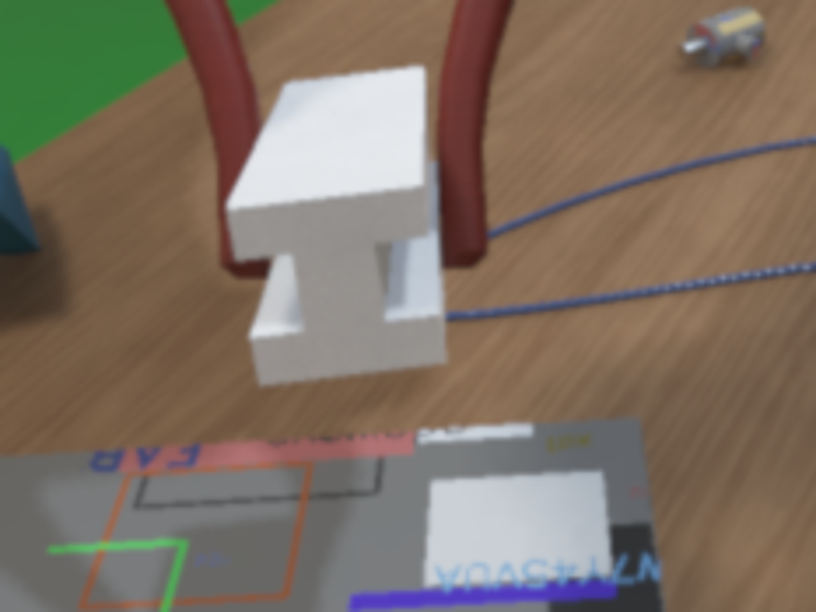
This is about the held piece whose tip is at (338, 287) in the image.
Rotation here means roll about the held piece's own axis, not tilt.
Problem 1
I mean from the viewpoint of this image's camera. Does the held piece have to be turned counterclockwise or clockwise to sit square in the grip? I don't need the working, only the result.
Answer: Clockwise

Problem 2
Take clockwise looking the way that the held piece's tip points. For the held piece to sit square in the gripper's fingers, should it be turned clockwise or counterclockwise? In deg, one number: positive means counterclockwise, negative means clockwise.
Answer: 5

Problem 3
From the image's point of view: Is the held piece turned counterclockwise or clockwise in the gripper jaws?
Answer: Counterclockwise
